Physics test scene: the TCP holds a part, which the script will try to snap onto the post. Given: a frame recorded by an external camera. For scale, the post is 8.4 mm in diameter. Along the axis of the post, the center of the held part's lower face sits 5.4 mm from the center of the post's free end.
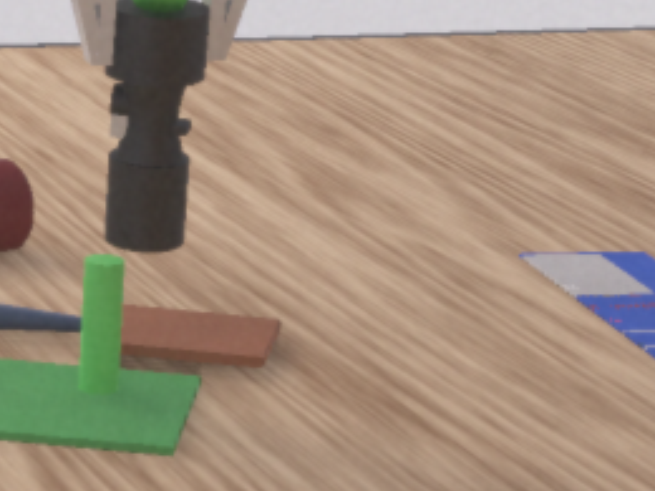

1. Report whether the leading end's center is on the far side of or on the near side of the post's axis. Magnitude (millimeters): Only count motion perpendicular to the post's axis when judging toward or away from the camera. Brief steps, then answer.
Leading end at (144, 240), post at (104, 259)
Gap along the axis ≈ 5.4 mm
Pushed straight on, it lands at (142, 265)
Its miss has a component of 4.2 px to the near side
Scale that way ≈ 1.3 px/mm
Offset = 4.2 / 1.3 = 3.2 mm
Final answer: 3.2 mm to the near side
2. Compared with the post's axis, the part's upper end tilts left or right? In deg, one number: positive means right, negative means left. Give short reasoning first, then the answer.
Leading end at (144, 240)
50 mm back along its center line: (159, 5)
If it were straight, that would be at (156, 3)
The difference has a component of 2.9 px right
At about 4.94 px/mm, that's 2.9 / 4.94 = 0.6 mm
Its upper end leans asin(0.6 / 50) = 1° that way, so its leading end points left
Final answer: +1
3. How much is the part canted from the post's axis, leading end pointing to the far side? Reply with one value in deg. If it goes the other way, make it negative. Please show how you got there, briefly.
If it were straight, the part would be seen about 75° from end-on
It's seen about 72° from end-on
Its upper end leans 75 - 72 = 3° to the near side, so its leading end points to the far side
Final answer: +3
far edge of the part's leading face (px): (144, 228)
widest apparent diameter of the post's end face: 40 px
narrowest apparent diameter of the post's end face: 11 px
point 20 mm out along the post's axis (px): (109, 166)
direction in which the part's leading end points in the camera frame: [-0.06, 0.95, 0.30]
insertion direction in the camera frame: [-0.05, 0.97, 0.25]
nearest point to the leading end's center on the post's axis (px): (105, 234)
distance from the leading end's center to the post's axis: 8.6 mm
